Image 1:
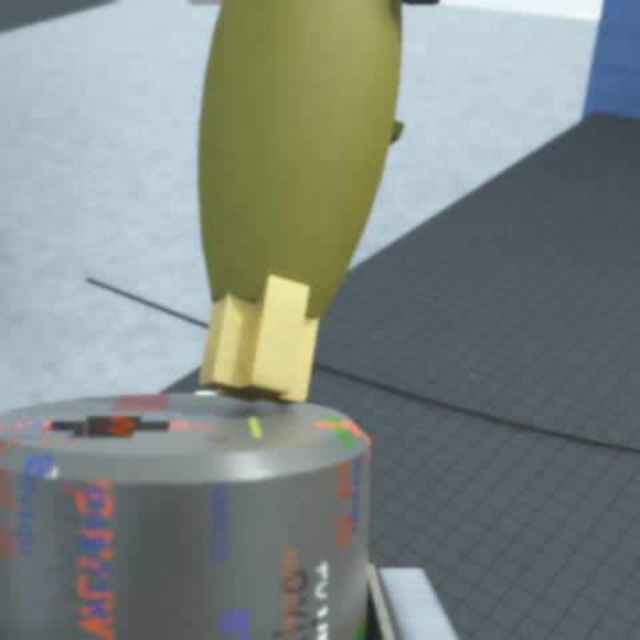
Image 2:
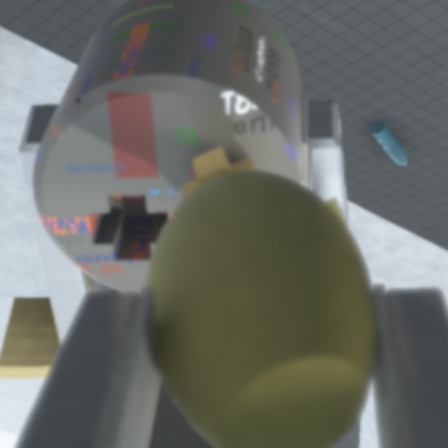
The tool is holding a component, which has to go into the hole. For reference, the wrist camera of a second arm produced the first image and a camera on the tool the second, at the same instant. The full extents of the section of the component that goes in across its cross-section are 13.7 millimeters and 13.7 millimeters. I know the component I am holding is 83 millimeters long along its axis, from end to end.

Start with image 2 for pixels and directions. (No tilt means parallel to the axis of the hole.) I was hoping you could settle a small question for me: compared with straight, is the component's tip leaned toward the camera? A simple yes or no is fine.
No
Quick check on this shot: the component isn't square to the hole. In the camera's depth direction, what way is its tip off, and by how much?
Away from the camera, 19.3°
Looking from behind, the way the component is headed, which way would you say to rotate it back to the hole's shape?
Clockwise.
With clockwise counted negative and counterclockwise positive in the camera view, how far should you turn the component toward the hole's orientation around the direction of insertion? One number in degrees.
-19.0°
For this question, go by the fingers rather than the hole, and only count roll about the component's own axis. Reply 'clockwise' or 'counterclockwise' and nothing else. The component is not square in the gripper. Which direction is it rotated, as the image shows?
counterclockwise
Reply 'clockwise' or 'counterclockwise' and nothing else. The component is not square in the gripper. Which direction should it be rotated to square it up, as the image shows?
clockwise
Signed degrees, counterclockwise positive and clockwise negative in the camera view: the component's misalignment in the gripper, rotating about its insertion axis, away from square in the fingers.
20.6°
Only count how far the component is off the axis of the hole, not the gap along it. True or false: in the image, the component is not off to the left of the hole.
True
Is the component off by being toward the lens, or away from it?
Toward the lens, 15.3 mm.
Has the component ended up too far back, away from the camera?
No
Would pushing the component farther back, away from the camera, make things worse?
No
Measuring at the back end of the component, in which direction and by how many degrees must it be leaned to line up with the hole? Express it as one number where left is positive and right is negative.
+5.6°
